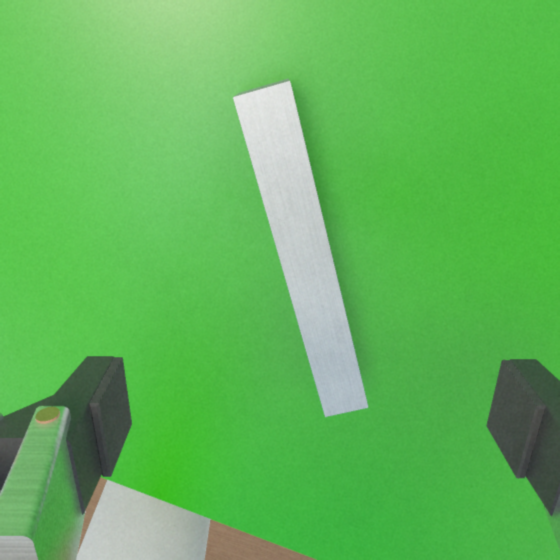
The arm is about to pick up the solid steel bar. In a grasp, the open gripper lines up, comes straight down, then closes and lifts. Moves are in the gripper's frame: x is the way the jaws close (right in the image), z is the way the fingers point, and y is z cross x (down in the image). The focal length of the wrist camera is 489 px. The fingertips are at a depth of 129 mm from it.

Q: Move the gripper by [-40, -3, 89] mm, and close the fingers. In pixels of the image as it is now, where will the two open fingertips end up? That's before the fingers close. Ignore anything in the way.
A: [90, 255] and [316, 257]

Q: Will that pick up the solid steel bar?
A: No
